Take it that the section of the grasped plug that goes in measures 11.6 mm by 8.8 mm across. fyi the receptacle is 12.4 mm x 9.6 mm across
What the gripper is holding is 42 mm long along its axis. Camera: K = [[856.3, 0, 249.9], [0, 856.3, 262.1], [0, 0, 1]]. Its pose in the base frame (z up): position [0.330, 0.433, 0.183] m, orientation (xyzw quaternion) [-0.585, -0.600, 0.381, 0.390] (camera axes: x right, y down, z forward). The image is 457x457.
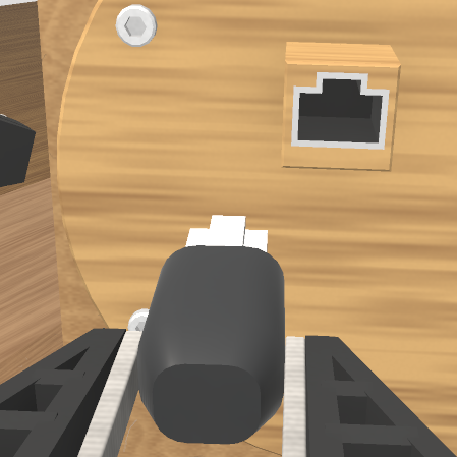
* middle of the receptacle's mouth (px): [339, 118]
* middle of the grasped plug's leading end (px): [228, 248]
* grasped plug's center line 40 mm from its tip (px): [207, 397]
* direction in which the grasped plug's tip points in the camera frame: [0.04, -0.42, 0.91]
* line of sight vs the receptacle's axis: 15 deg

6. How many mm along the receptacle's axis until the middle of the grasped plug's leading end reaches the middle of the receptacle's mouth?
Hard to tell when looking along the axis: probably 4 to 19 mm. A side view would help.
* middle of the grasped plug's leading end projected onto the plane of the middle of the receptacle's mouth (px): [232, 228]
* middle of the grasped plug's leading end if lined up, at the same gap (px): [341, 132]

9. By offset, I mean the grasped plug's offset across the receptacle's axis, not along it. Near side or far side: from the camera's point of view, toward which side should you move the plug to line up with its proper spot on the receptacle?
Near side

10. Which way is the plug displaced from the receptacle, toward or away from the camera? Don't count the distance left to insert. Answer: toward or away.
away

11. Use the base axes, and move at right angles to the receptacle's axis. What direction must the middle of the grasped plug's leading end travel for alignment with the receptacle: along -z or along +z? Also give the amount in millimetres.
+z, 18.7 mm

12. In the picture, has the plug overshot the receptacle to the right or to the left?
It has overshot to the left.

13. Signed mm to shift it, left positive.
-15.7 mm

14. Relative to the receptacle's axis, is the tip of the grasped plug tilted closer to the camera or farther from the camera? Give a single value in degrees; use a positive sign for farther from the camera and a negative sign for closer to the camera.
-1

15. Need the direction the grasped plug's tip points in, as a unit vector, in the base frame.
[-1.00, 0.02, 0.02]

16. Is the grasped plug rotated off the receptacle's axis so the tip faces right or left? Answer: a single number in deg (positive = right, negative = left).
-1

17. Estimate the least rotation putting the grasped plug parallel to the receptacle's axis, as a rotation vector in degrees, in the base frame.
[0, -1, -1]

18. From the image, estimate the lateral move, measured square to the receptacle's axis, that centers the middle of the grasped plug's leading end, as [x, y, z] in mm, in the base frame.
[0.7, 15.9, 18.7]
